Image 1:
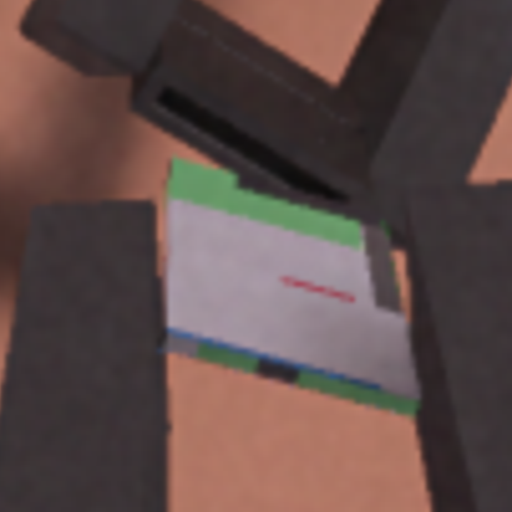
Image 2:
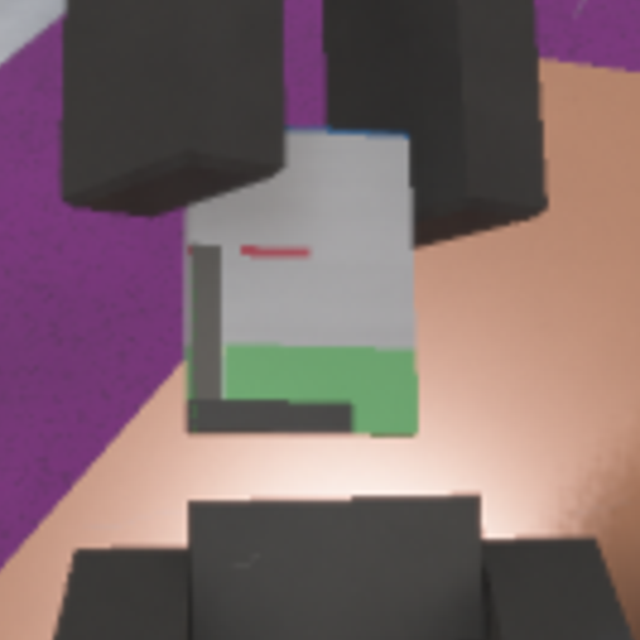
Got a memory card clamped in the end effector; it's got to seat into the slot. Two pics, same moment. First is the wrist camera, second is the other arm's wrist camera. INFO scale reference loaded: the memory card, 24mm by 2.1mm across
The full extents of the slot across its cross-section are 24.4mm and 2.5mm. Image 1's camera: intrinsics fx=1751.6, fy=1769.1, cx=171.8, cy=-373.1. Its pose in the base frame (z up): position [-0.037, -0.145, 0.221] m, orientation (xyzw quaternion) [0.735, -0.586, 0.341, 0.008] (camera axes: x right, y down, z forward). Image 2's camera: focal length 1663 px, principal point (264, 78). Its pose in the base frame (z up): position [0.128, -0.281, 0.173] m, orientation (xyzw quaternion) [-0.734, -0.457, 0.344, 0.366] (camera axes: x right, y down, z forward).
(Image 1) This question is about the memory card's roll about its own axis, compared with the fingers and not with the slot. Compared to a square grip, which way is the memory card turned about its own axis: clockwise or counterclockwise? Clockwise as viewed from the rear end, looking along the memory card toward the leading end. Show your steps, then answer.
Across its leading end, its midline runs from (168, 164) to (382, 223)
Square in the fingers, that would run from (164, 199) to (387, 187)
So it's rolled about 20° clockwise
So: Clockwise
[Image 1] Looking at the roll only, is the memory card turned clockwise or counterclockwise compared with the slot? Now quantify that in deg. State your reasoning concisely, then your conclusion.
Across its leading end, its midline runs from (168, 164) to (382, 223)
Matched to the slot, that would run from (182, 135) to (367, 250)
So it's rolled about 17° counterclockwise
So: 17° counterclockwise
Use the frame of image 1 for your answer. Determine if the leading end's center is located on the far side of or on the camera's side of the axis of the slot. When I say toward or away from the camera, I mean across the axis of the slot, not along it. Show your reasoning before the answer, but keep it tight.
Image 1: leading end at (275, 193), slot at (252, 152)
Image 2: leading end at (304, 435), slot at (333, 498)
Let g be the gap along the axis, d the offset away from image 1's camera, and s the offset to the right in image 1
s ≈ 2.1 mm
In image 1 it looks 4.4 mm out along the axis: 0.47 g + 0.88 d - 0.01 s = 4.4
In image 2 it looks 6.3 mm out along the axis: 1.0 g - 0.04 d + 0.03 s = 6.3
Solving: g = 6.3 mm, d = 1.7 mm
So: Far side
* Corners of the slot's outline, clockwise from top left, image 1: (167, 87), (349, 199), (336, 216), (155, 104)
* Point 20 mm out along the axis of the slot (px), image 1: (260, 251)
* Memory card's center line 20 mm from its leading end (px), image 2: (300, 239)
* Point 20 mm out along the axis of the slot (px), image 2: (326, 299)
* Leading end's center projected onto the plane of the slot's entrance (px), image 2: (306, 499)
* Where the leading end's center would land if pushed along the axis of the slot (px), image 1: (272, 164)
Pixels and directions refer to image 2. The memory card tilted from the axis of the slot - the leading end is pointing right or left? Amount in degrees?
1° left
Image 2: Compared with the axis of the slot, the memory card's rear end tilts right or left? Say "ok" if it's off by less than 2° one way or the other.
ok
